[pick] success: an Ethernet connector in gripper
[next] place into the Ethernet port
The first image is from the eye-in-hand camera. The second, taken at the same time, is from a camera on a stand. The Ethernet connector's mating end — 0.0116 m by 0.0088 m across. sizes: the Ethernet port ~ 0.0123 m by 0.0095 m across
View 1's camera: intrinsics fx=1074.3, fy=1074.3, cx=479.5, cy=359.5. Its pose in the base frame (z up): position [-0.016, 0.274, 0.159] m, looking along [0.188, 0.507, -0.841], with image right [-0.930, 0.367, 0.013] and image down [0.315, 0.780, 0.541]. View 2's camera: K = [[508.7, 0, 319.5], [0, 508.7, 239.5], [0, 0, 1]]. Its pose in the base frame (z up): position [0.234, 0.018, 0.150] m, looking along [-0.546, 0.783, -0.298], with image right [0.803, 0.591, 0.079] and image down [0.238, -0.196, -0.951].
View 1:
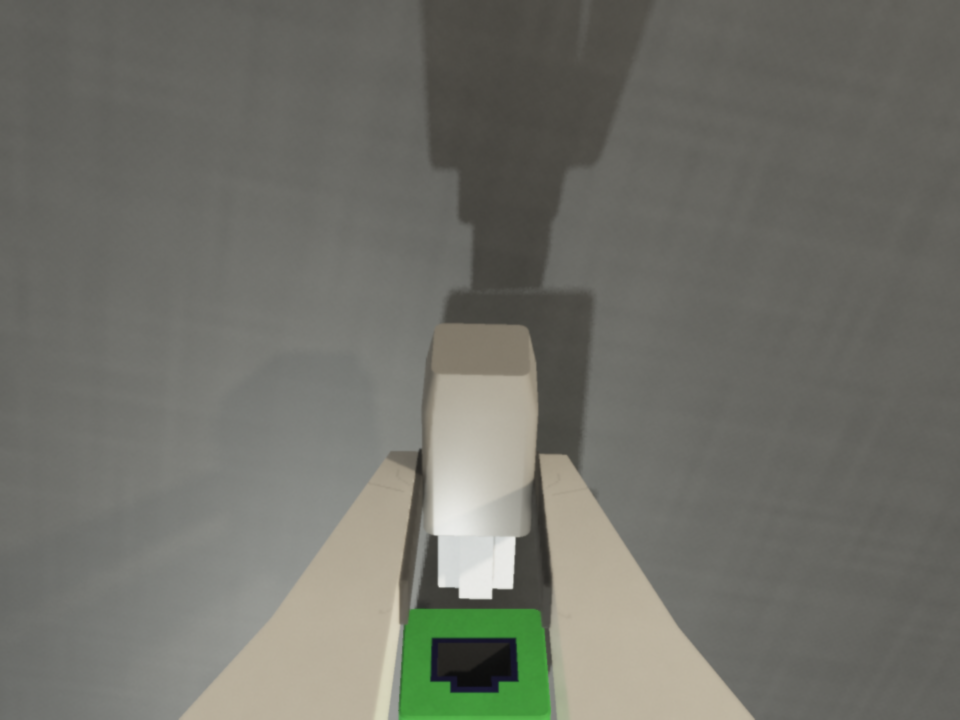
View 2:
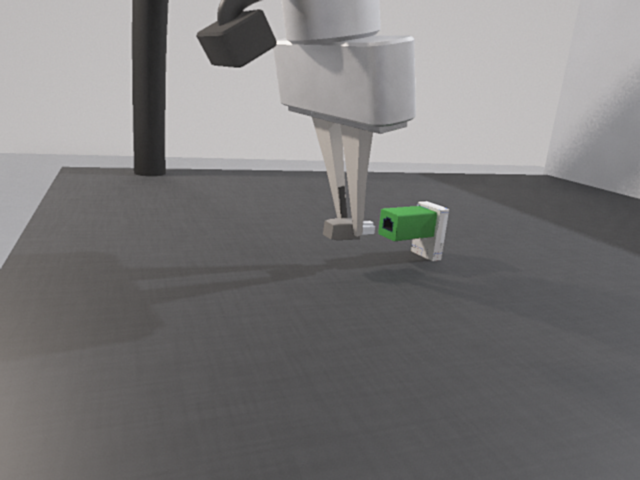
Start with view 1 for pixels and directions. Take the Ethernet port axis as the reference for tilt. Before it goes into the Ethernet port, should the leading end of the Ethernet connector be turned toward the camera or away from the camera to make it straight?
toward

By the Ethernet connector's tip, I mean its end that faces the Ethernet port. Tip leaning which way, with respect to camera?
Away from the camera.

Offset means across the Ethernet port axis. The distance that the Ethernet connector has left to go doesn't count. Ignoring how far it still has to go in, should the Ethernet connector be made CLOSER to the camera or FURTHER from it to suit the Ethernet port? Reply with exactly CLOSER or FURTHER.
CLOSER

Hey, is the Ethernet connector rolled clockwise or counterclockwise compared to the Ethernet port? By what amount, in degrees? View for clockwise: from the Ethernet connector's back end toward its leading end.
clockwise, 2°

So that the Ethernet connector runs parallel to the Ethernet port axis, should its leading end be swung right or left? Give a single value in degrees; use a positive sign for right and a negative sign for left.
0

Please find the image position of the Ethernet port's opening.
(474, 659)

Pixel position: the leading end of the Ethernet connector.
(475, 573)

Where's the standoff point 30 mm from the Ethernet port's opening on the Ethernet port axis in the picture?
(476, 524)

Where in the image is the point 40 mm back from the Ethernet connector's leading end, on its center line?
(480, 371)

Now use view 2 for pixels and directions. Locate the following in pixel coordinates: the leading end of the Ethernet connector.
(370, 228)

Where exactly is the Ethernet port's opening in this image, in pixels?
(387, 225)

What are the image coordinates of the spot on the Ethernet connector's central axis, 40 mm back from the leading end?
(331, 229)

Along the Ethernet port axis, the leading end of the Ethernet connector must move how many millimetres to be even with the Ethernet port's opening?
18 mm

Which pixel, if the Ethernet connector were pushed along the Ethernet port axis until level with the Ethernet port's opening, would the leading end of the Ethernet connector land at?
(387, 226)

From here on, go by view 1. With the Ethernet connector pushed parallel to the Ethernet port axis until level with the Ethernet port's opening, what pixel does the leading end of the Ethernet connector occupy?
(474, 653)

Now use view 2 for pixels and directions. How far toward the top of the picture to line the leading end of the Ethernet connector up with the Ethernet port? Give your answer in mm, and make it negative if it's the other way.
1

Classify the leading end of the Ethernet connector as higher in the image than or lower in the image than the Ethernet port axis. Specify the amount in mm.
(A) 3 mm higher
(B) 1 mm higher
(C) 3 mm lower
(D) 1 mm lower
D
